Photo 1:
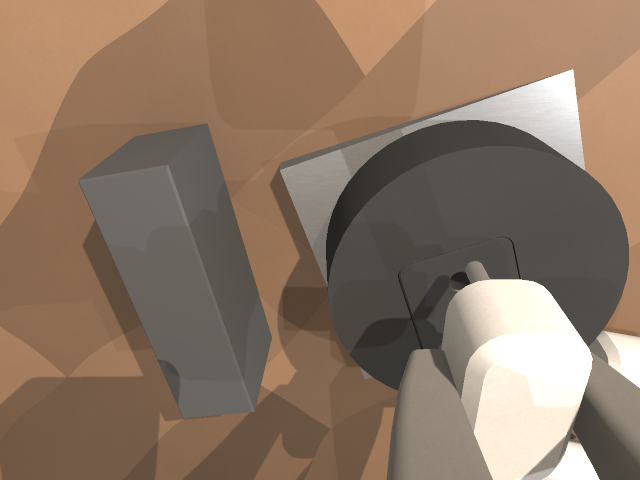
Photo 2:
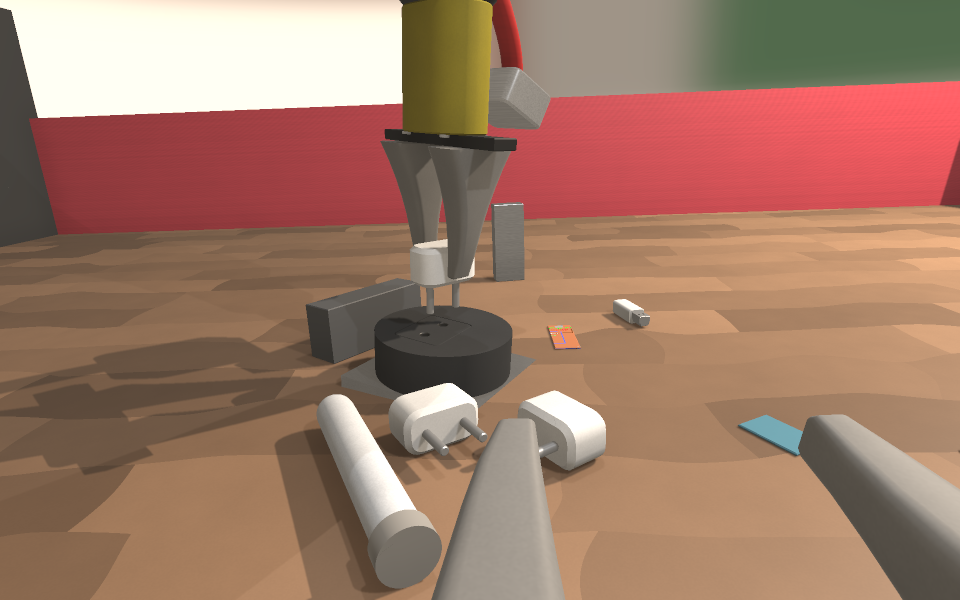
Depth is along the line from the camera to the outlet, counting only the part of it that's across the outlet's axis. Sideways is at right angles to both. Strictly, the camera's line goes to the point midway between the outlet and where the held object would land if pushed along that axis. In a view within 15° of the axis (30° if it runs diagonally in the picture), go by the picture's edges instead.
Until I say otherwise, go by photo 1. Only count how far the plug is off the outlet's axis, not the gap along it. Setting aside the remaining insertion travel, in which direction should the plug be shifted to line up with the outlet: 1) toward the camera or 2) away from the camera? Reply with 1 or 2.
2
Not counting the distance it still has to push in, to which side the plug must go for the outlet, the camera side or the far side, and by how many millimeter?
To the far side, 10 mm.
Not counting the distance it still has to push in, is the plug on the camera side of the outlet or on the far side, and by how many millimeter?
On the camera side, 10 mm.
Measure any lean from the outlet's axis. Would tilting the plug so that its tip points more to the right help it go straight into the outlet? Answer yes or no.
no
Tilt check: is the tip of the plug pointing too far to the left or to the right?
right
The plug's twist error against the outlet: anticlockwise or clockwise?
The twist error is clockwise.
